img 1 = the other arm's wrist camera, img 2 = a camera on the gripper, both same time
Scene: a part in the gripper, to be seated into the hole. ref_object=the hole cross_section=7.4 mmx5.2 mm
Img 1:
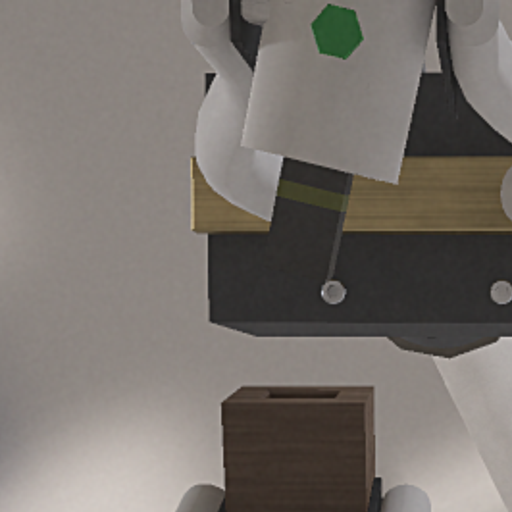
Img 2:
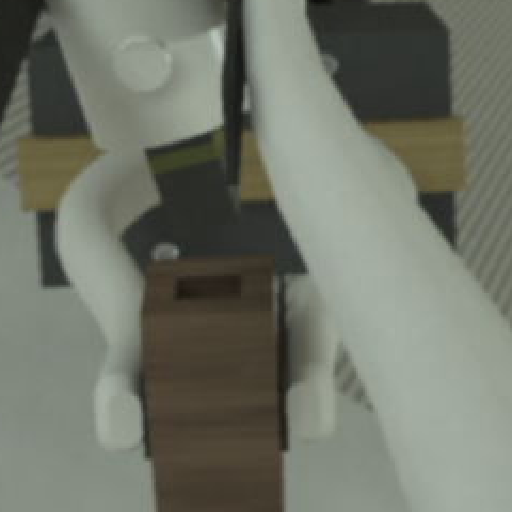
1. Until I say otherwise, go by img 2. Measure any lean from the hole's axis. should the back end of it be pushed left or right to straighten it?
right
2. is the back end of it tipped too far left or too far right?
left
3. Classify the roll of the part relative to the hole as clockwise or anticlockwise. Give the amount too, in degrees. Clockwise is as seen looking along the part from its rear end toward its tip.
1 degree clockwise
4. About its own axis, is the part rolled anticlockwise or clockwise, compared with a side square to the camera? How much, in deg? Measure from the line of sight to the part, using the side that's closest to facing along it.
12 degrees clockwise
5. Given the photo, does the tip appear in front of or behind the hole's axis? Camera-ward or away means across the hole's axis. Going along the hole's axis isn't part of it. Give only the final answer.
In front
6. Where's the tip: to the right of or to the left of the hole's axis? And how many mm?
0.5 mm right
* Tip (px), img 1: (297, 273)
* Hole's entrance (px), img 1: (300, 394)
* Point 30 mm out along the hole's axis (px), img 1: (292, 97)
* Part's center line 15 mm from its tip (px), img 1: (325, 135)
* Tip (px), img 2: (208, 220)
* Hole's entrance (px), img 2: (208, 284)
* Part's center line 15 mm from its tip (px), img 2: (166, 92)
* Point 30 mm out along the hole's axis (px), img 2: (191, 34)
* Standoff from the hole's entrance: 12.2 mm
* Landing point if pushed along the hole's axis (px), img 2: (215, 322)
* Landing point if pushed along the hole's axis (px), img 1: (301, 383)
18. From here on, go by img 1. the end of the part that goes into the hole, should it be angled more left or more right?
right
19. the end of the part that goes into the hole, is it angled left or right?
left
